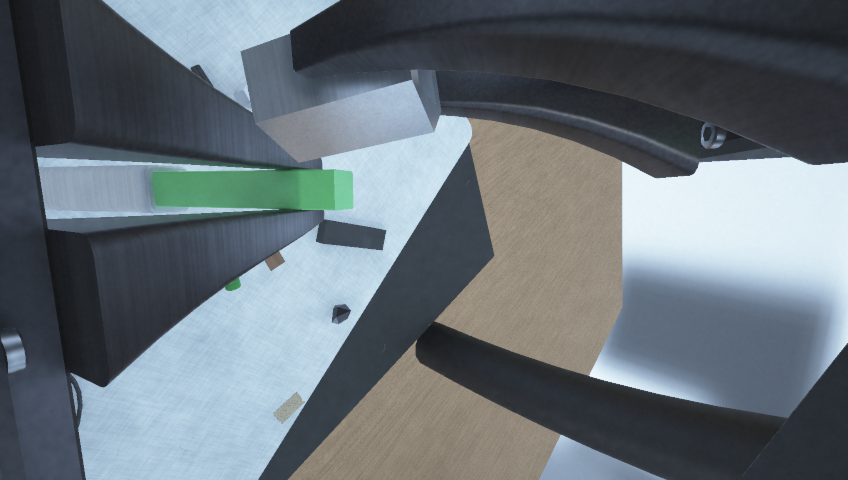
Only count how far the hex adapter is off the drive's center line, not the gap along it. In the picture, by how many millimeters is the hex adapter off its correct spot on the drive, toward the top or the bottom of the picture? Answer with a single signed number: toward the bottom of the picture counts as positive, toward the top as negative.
-17.1 mm
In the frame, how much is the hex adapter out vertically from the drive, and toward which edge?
17.1 mm, toward the top edge
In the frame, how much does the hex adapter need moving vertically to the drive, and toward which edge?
17.1 mm, toward the bottom edge
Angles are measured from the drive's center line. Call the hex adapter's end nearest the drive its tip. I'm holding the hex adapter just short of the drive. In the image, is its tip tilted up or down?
Down
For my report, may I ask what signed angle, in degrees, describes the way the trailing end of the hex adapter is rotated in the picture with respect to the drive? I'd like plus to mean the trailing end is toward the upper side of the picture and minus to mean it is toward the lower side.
+10°
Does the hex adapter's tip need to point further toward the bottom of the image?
No
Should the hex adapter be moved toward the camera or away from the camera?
away from the camera
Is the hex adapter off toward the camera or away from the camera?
toward the camera
